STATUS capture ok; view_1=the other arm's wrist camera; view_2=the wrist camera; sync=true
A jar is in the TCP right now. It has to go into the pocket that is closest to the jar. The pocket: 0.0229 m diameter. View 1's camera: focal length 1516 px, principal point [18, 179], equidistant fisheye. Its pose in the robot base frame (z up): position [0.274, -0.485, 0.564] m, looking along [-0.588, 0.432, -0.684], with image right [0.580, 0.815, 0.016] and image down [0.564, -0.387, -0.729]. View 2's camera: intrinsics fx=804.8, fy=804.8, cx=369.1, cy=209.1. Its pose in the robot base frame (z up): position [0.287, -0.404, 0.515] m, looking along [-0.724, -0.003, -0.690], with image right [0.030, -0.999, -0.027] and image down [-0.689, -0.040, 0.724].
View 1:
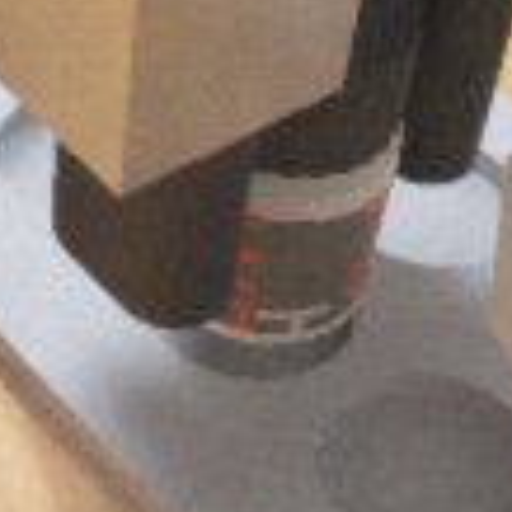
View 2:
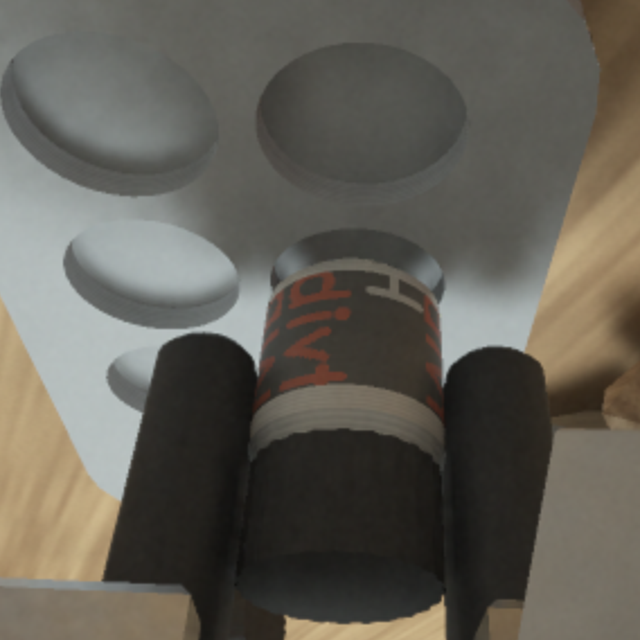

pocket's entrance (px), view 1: [250, 294]
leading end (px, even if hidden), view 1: [258, 275]
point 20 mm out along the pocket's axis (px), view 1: [276, 151]
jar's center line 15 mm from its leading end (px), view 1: [277, 168]
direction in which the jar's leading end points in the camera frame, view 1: [-0.02, 0.73, 0.68]
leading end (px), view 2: [354, 303]
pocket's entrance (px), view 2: [357, 287]
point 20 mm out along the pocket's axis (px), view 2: [350, 425]
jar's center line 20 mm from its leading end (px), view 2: [347, 446]
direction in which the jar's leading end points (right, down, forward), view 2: [0.03, -0.72, 0.69]
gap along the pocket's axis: 2.8 mm
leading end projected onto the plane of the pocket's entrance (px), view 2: [355, 285]
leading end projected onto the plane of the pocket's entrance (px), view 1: [254, 294]
